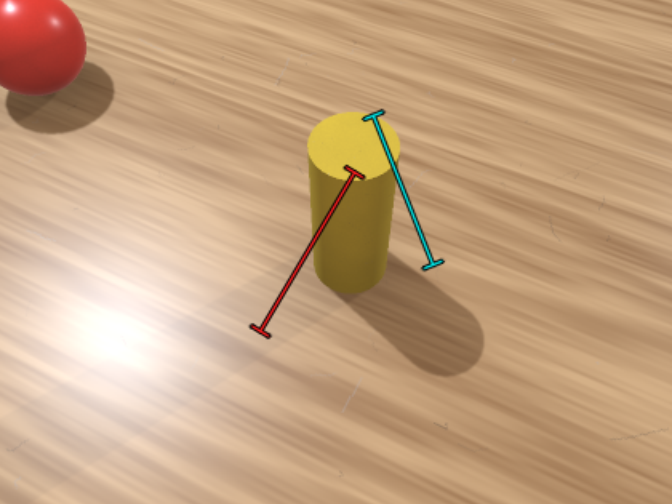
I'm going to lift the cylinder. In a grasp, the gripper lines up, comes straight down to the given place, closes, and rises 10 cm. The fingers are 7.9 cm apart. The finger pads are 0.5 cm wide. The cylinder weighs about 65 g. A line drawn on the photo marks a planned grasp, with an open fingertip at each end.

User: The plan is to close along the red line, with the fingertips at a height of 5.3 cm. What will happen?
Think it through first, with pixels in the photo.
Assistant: Open fingertips: (260, 331) and (354, 172)
Way in: a finger hits the cylinder at (350, 122).
Answer: A finger hits the cylinder on the way in.
